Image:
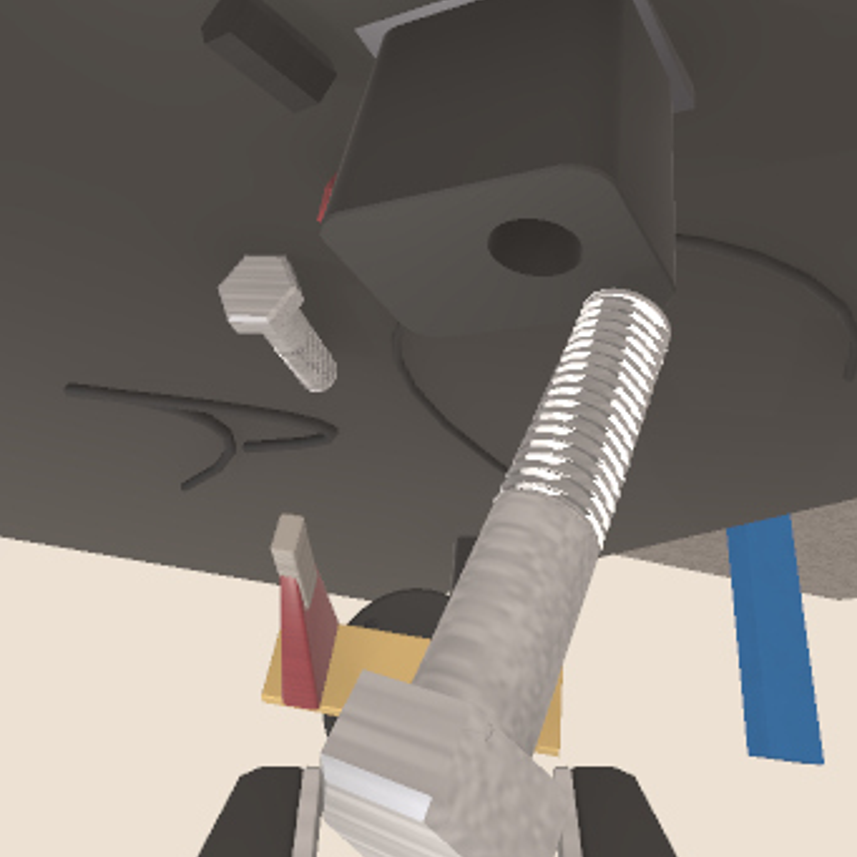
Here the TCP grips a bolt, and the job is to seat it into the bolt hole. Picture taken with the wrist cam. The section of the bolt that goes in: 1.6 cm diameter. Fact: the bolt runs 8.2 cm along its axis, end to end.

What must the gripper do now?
Swing the bolt's tail end 15° right and 13° farther from the camera, pivoting on its tip. Shift the bolt 17.1 mm left and 7.2 mm closer to the camera. Then push it straight in.
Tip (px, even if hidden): [627, 320]
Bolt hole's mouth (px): [534, 248]
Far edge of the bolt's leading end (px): [621, 348]
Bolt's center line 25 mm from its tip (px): [583, 431]
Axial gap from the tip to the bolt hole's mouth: 8.3 mm
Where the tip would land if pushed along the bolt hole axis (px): [628, 281]
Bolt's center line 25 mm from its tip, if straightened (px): [624, 461]
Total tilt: 20°
